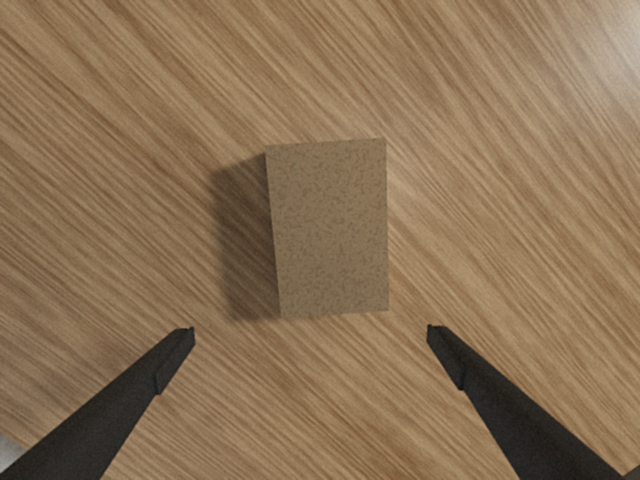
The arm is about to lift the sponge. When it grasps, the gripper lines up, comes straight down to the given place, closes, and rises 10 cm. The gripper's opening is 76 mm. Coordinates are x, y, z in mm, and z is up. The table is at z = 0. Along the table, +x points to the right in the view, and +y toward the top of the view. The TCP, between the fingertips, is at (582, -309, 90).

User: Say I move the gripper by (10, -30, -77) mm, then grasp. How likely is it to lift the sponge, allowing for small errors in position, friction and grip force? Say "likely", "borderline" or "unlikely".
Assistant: unlikely

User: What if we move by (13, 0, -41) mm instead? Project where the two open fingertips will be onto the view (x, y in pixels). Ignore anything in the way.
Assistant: (258, 289) and (424, 287)

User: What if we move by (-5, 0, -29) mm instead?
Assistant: (210, 299) and (391, 298)

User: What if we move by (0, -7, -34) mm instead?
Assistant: (225, 309) and (398, 307)

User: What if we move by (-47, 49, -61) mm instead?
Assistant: (136, 178) and (294, 178)

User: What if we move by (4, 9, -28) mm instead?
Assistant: (229, 279) and (414, 278)

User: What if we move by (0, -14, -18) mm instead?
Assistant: (215, 344) and (407, 342)

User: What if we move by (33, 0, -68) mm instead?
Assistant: (304, 270) and (443, 269)
